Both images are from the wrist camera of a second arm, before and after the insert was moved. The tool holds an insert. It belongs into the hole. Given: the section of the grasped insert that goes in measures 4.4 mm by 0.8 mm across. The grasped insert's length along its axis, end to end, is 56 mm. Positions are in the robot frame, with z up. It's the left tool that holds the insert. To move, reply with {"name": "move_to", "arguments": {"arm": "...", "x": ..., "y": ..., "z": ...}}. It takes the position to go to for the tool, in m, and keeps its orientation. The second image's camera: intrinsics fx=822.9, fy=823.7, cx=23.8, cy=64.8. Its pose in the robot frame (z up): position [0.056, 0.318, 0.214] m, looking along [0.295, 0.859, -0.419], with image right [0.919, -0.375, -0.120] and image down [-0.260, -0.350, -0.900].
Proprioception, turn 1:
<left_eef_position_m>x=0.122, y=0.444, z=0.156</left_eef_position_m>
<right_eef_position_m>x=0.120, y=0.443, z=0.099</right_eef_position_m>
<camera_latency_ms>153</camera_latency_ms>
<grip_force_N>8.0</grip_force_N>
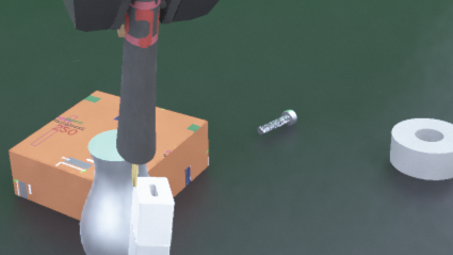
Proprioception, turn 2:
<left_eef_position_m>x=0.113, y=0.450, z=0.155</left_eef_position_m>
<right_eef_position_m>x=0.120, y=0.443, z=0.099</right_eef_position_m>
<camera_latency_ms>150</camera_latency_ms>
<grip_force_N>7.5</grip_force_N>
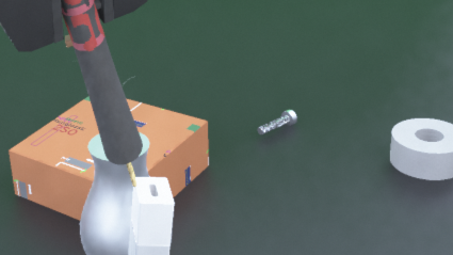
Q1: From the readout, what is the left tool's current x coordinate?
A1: 0.113 m
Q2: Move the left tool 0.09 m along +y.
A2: {"name": "move_to", "arguments": {"arm": "left", "x": 0.113, "y": 0.540, "z": 0.155}}
